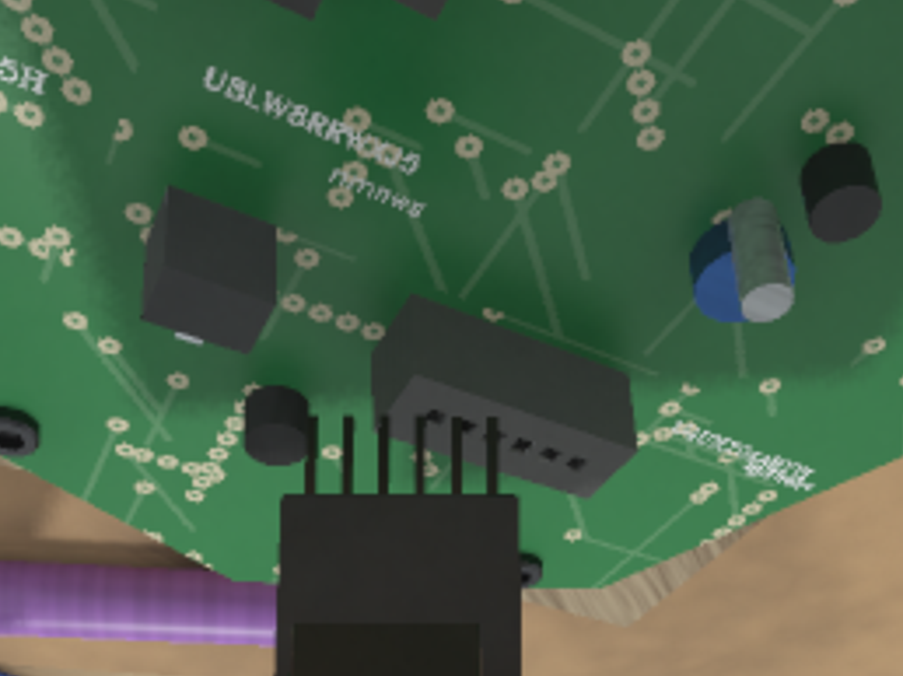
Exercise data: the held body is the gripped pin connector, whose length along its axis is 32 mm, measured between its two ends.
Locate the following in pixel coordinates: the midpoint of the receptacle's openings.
x=508, y=441

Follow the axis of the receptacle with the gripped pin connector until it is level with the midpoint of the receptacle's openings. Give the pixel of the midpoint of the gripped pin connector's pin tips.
x=401, y=383

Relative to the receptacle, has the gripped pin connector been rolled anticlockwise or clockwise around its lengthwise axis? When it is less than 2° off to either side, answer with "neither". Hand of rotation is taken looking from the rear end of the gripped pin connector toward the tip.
anticlockwise

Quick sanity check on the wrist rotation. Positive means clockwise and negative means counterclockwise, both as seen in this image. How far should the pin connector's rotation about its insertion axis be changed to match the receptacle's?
29°

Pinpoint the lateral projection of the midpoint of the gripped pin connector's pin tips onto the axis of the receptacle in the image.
x=510, y=475

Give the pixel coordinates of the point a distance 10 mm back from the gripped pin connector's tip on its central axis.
x=400, y=549

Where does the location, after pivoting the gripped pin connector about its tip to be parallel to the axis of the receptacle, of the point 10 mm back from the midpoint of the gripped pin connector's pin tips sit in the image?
x=407, y=537

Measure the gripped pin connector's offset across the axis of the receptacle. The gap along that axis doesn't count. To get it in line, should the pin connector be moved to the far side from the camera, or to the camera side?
To the far side from the camera, 7 mm.

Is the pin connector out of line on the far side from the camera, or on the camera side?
On the camera side, 7 mm.

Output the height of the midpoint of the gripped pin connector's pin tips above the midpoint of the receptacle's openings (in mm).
3 mm

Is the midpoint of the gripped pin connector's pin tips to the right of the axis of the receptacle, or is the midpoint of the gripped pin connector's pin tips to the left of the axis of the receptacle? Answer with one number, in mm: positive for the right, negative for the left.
-8

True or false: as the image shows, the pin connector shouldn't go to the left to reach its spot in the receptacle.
True

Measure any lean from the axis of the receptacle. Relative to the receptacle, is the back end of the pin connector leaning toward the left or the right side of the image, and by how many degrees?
Toward the left side, 3 degrees

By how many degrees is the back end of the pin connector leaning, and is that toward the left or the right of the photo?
3°, toward the left.

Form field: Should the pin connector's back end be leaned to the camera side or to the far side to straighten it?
The back end should be leaned 9° to the camera side.

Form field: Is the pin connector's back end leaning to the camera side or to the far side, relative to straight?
The back end leans 9° to the far side.
